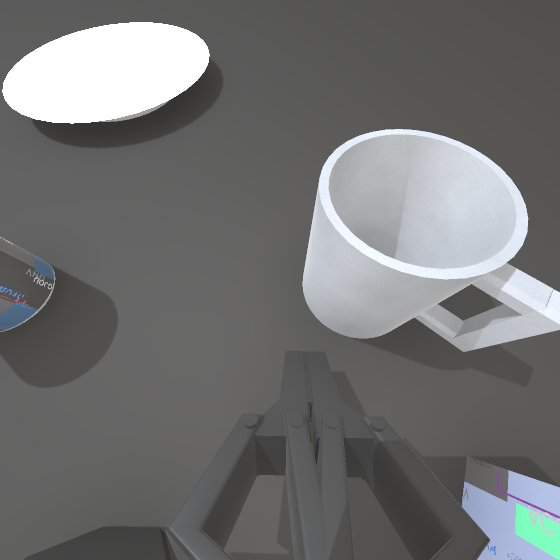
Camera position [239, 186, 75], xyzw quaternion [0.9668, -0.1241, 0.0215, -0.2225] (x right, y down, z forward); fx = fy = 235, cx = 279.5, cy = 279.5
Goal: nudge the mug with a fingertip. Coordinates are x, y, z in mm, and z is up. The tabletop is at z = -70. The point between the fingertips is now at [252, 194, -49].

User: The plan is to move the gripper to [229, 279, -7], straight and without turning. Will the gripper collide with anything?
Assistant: No
